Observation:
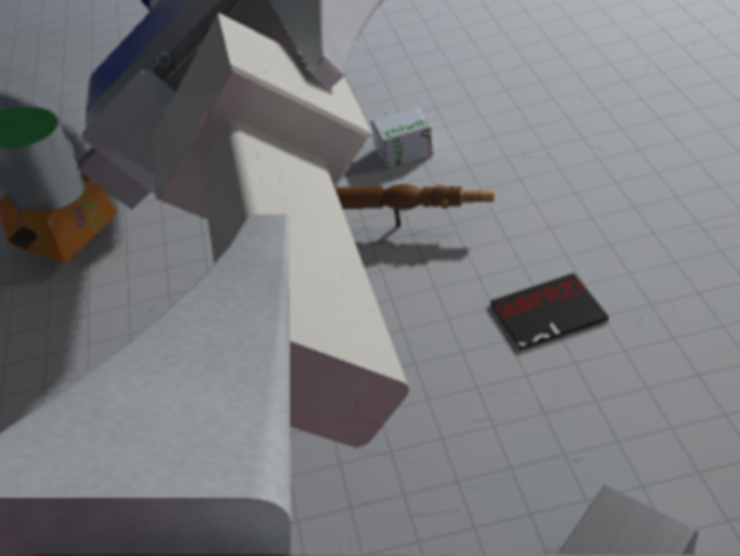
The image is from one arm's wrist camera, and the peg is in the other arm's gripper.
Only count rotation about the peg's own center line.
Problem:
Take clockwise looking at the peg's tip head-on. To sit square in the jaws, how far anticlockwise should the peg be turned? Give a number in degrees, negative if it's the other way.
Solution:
-16
